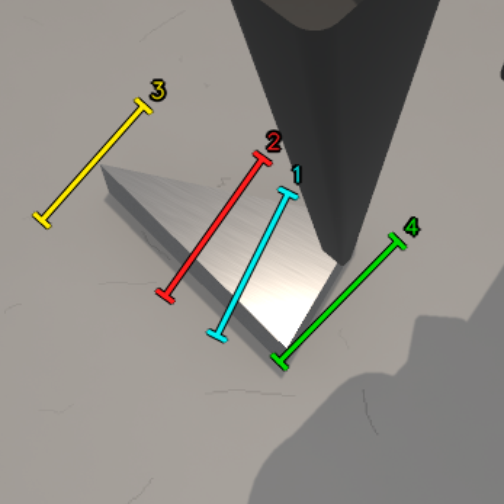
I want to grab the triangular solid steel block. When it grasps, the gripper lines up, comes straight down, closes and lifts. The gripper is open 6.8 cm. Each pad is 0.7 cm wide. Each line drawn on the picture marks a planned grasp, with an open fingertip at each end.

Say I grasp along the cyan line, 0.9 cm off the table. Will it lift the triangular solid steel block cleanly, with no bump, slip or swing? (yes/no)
yes
